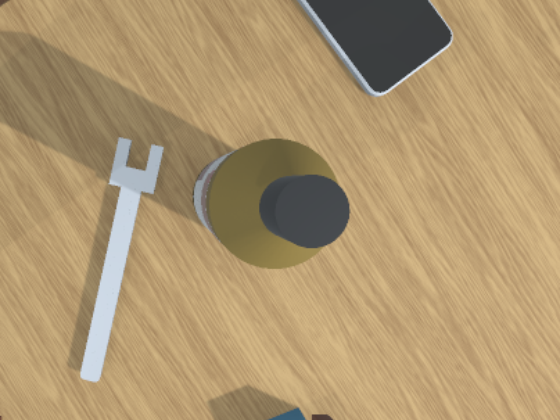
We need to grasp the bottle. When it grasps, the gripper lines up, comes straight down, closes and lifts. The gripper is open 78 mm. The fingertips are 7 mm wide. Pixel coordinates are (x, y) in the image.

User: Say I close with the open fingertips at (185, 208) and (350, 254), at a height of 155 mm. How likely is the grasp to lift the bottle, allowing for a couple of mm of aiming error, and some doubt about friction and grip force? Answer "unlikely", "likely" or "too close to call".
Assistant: unlikely
